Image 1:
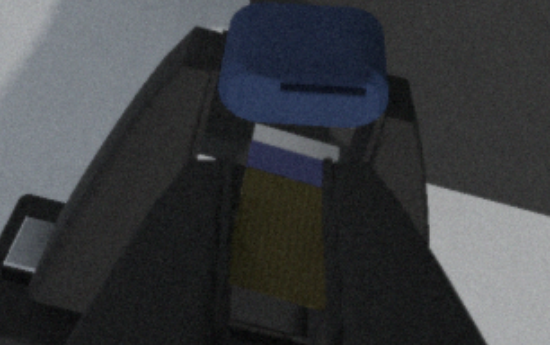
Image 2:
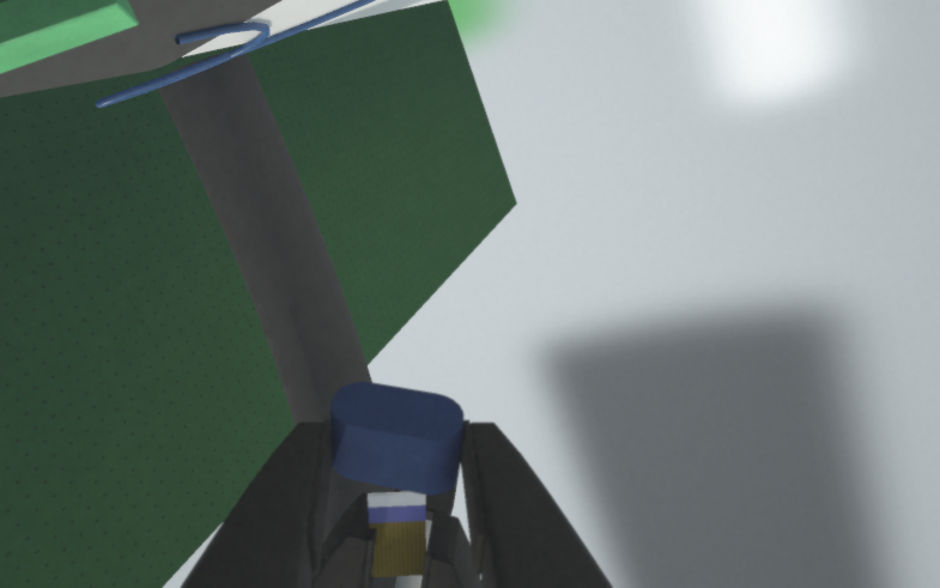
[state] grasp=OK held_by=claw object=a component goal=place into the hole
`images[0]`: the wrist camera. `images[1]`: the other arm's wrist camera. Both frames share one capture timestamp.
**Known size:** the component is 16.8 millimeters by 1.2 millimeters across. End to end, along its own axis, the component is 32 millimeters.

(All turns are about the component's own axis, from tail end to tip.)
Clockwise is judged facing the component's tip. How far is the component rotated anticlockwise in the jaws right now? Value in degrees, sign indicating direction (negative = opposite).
14

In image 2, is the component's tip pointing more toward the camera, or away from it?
toward

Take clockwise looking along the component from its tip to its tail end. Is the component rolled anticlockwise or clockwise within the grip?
anticlockwise

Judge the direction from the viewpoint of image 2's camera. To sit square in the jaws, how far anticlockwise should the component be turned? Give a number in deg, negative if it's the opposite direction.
-14

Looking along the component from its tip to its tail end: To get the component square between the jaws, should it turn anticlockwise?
no

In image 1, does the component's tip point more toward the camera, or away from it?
away
